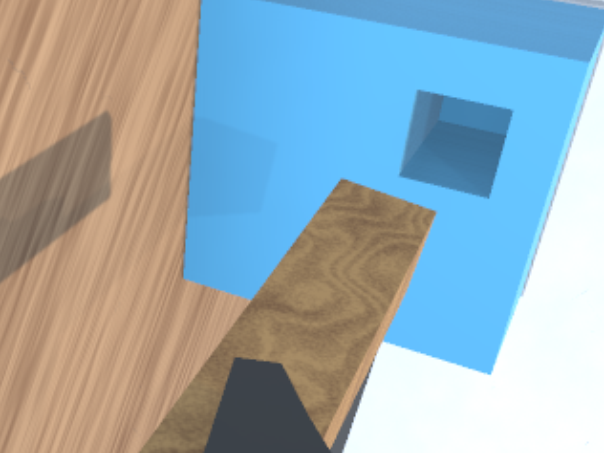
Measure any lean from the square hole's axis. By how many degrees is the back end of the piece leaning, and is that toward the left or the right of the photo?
2°, toward the right.
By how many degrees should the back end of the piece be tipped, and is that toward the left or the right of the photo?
2°, toward the left.
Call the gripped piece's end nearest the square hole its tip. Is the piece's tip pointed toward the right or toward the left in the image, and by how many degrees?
Toward the left, 2°
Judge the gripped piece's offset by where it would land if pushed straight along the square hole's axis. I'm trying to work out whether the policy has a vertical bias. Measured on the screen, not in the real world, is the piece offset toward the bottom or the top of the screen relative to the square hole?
Bottom
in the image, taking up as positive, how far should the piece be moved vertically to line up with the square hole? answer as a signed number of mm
+2 mm
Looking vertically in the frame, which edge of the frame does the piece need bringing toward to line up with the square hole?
The top edge
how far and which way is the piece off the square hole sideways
4 mm left
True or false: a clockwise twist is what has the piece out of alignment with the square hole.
True
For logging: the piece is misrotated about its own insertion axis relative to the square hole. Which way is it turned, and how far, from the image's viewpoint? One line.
clockwise 7 degrees
